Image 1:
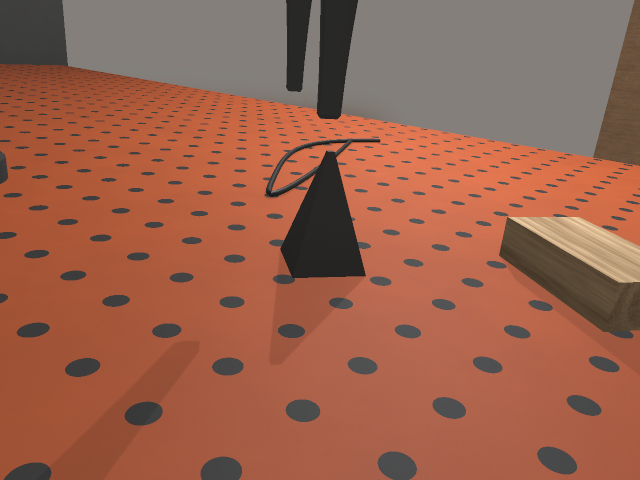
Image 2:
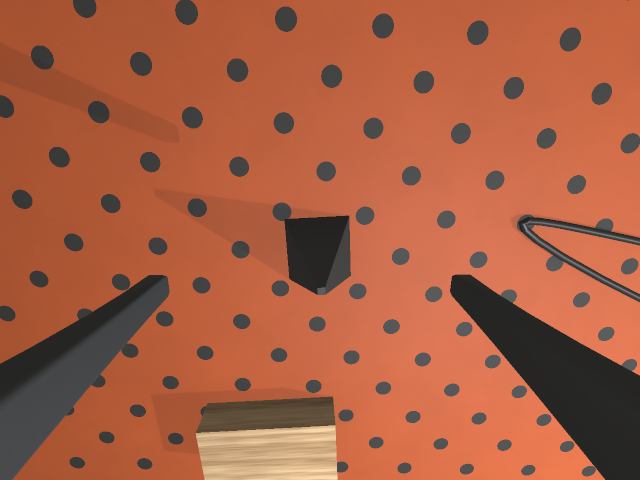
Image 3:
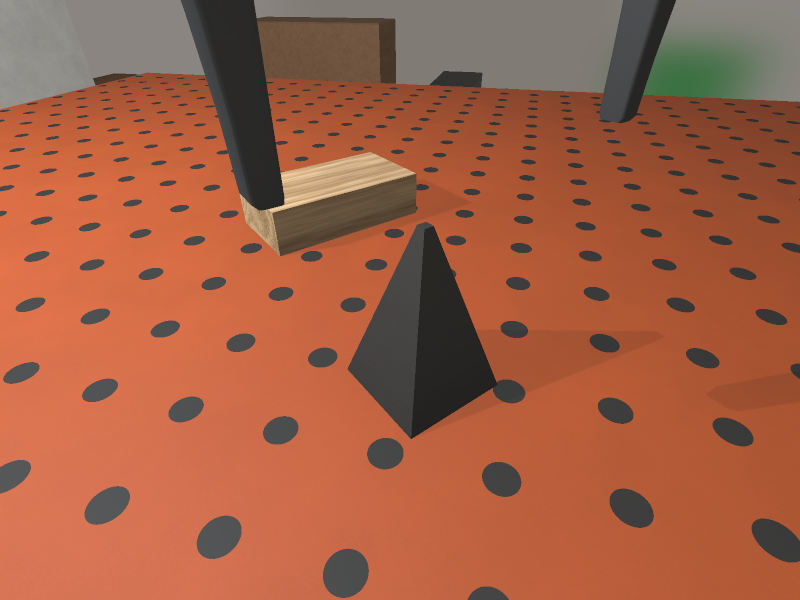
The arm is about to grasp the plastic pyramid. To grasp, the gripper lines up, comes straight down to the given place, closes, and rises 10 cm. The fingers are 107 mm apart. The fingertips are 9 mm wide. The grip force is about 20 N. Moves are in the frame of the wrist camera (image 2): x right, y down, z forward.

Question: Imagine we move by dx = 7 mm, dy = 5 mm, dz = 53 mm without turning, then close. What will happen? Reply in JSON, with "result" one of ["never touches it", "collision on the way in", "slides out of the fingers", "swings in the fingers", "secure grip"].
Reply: {"result": "secure grip"}

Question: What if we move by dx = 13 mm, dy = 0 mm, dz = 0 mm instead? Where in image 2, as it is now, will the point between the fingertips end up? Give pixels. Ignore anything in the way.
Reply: [345, 284]

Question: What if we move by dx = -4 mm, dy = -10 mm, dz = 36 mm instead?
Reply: [305, 254]
